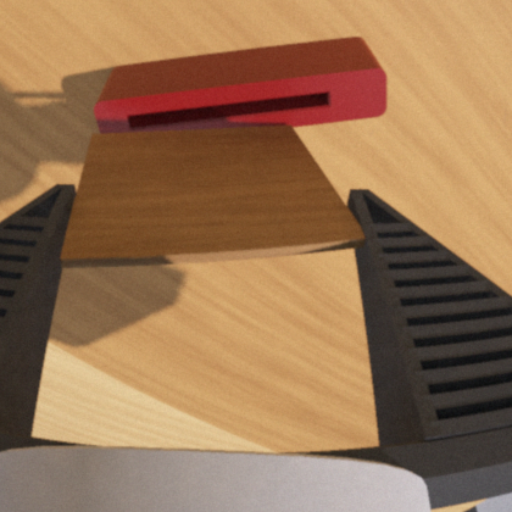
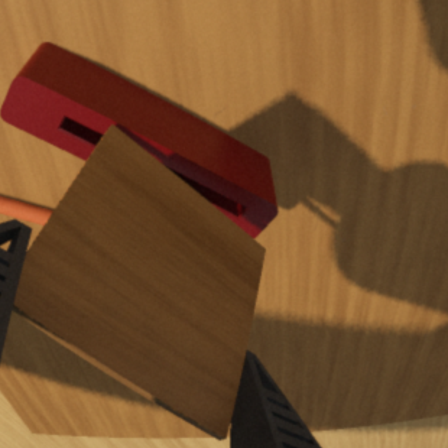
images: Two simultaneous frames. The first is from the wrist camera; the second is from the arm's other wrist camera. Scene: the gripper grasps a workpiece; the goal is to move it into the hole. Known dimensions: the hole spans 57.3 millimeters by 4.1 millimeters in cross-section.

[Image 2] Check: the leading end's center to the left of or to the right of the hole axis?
Right
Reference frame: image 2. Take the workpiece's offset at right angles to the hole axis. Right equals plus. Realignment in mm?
-10 mm
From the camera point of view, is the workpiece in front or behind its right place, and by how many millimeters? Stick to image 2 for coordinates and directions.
Behind, 2 mm
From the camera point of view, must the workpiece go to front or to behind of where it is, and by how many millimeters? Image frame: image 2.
To front, 2 mm
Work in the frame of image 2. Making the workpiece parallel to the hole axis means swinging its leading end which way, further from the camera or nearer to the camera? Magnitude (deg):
Further, 3°
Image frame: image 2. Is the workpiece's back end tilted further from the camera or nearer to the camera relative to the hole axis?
Further
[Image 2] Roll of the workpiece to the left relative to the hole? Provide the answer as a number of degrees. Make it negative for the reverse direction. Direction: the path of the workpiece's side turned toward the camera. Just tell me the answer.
-8
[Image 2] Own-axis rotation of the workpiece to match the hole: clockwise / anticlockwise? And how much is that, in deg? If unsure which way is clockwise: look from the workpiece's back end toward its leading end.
Anticlockwise, 8°
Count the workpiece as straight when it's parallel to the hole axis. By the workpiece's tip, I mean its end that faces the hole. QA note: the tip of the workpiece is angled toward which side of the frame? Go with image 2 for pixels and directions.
Right
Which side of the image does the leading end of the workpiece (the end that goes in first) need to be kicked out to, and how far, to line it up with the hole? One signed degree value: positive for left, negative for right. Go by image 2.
11°
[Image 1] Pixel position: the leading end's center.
(192, 132)
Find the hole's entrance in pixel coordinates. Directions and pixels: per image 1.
(227, 111)
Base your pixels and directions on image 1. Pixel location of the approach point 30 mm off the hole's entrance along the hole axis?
(226, 172)
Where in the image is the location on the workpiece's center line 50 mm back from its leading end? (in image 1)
(212, 230)
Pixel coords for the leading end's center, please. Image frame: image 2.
(191, 190)
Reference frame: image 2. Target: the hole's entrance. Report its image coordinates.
(156, 169)
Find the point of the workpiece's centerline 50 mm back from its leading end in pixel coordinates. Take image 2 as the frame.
(133, 341)
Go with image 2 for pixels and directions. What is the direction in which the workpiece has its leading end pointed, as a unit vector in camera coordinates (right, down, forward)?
[0.28, -0.63, 0.72]
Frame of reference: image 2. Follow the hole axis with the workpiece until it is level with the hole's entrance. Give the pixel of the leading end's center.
(191, 179)
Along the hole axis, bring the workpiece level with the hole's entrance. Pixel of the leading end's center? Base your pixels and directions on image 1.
(194, 123)
